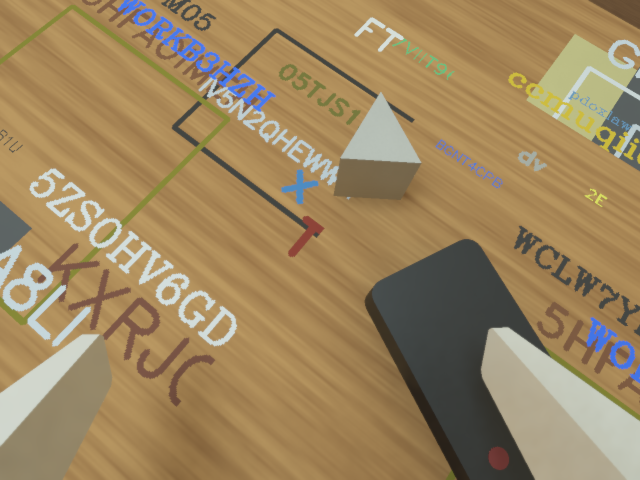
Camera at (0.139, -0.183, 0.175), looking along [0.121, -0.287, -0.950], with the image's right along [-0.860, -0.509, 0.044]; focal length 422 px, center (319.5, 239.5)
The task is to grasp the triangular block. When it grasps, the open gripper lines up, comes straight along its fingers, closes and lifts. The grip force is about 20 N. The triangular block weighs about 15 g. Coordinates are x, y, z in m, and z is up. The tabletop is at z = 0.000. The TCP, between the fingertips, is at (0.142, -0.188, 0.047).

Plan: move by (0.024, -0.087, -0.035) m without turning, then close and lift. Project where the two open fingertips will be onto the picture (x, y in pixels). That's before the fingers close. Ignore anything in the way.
(229, 151) and (479, 152)

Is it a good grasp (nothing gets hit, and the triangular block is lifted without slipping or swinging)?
Yes

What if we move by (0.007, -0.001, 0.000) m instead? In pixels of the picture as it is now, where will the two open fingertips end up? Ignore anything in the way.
(91, 342) and (465, 336)
